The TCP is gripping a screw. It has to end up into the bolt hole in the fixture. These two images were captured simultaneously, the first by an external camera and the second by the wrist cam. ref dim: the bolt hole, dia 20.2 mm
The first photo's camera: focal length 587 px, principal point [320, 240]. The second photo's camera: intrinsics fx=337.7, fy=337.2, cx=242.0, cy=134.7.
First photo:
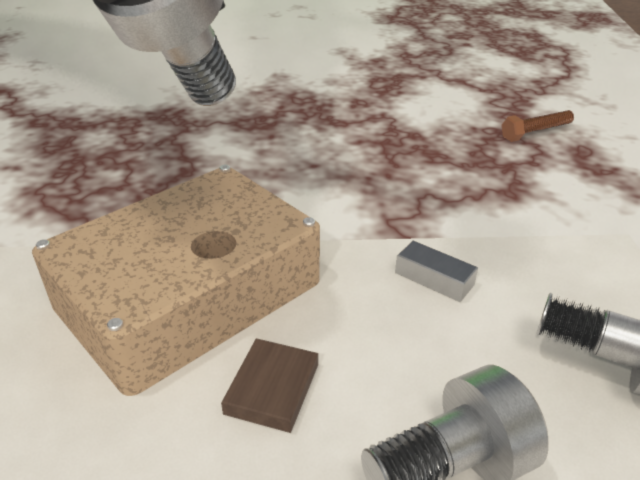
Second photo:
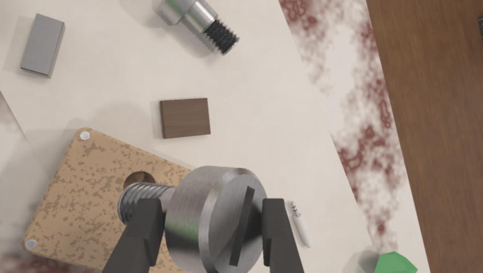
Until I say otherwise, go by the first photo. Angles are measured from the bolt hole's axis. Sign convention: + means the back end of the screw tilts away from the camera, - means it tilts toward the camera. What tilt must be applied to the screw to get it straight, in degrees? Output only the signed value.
+25

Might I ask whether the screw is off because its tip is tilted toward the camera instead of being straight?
No

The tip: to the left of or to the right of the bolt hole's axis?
right

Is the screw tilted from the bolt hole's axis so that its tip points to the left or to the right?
right

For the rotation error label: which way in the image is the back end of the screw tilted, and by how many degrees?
Left, 17°

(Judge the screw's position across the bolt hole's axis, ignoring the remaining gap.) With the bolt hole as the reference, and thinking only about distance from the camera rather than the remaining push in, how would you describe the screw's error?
Further from the camera than the target

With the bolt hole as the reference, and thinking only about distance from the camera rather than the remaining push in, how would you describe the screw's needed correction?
Closer to the camera
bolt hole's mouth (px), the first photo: [213, 244]
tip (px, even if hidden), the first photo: [212, 86]
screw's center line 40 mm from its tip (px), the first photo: [168, 7]
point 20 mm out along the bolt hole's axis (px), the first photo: [208, 207]
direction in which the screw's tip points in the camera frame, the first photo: [0.20, 0.41, 0.89]
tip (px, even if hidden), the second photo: [136, 204]
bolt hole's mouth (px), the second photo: [139, 186]
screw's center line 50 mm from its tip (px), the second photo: [226, 222]
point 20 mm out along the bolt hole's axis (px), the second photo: [144, 191]
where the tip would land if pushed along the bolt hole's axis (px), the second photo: [123, 184]
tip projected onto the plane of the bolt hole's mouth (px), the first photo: [229, 233]

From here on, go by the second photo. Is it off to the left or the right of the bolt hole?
left
